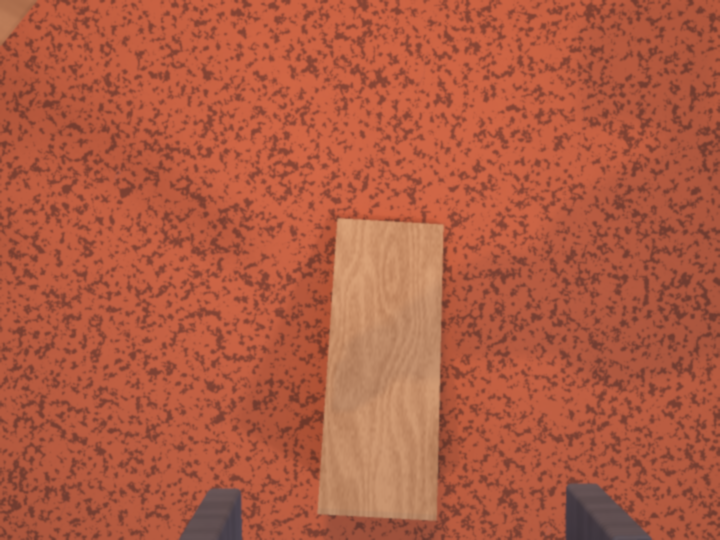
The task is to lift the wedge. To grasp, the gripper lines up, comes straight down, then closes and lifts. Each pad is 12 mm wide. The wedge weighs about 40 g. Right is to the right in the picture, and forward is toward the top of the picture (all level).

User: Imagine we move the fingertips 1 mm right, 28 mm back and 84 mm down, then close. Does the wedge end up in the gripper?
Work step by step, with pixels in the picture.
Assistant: Open fingertips: (289, 487) and (488, 484)
Their height above the table: 3 mm
Way in: clear.
The fingers overlap it by 28 mm from their tips.
Width at the pads: 39 mm
Once gripped, the pads press on it head-on.
Weight: about 40 g
Center of mass: (381, 394), 35 mm horizontally from the middle of where it's gripped
The pads can hold that.
Answer: Yes

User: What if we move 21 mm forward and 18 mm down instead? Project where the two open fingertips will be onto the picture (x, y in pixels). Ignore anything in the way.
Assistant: (254, 408) and (542, 404)

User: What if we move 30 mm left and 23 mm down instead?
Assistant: (149, 480) and (426, 476)
